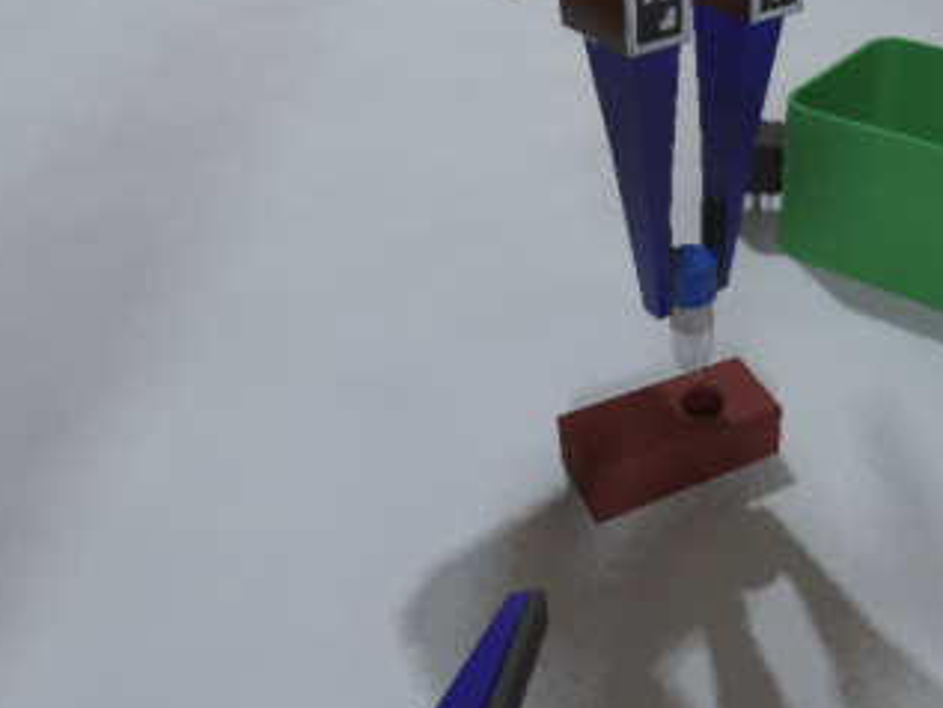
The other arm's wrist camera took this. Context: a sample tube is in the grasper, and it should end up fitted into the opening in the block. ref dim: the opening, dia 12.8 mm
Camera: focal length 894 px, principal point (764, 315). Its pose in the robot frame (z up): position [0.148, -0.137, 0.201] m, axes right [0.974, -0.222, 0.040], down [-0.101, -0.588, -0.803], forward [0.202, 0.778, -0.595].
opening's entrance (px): (702, 400)
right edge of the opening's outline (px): (724, 400)
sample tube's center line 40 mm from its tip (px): (689, 263)
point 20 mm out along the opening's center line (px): (702, 348)
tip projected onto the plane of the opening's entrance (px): (693, 396)

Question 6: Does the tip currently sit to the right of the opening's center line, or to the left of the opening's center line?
left

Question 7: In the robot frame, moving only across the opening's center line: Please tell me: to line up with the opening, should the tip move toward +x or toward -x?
+x

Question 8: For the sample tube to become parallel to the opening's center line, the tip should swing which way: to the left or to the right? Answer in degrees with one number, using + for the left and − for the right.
1.1

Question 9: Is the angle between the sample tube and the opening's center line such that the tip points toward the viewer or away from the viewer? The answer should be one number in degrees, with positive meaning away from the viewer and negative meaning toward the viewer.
-1.0

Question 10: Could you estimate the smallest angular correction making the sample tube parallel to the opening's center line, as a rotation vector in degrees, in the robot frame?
[1, 1, 0]

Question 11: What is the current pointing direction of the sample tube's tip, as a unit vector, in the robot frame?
[0.02, -0.02, -1.00]

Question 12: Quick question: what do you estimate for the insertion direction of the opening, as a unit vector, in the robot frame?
[0.00, 0.00, -1.00]
